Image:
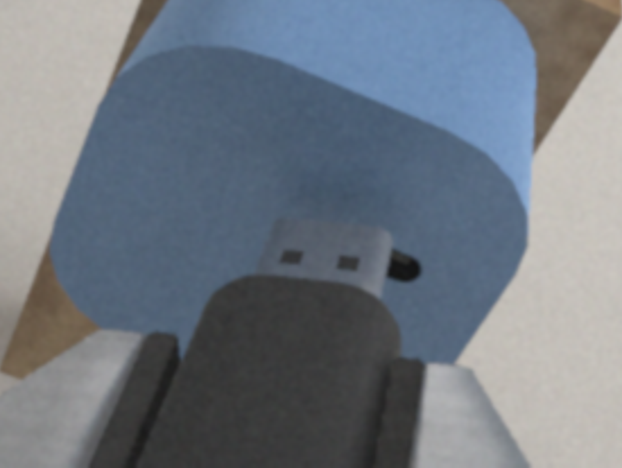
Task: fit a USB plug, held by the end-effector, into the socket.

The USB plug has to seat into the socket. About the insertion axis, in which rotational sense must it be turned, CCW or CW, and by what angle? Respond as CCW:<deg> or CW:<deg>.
CW:22.0
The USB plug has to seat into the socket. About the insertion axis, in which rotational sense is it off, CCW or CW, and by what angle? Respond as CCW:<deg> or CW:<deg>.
CCW:22.0
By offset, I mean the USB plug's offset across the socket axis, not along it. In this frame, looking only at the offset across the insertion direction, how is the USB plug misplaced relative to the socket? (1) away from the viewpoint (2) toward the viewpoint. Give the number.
2
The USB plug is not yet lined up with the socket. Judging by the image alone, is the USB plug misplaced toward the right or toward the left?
Toward the left
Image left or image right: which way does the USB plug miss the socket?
Image left
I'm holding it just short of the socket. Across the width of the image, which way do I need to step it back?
To the right.
